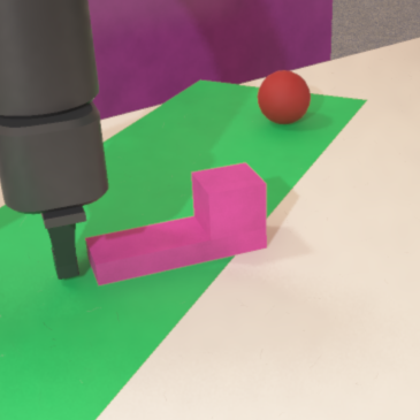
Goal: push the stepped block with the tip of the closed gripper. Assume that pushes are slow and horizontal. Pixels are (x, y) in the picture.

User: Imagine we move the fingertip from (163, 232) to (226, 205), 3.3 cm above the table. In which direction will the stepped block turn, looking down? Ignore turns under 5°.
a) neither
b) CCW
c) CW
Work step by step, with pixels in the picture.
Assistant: In the picture, it goes mostly right.
The center of mass is at (199, 224). Projected to the push's height, it's at (198, 206).
The push's line passes below the center of mass.
Pushing right, below the center of mass, turns it counterclockwise.
Answer: b
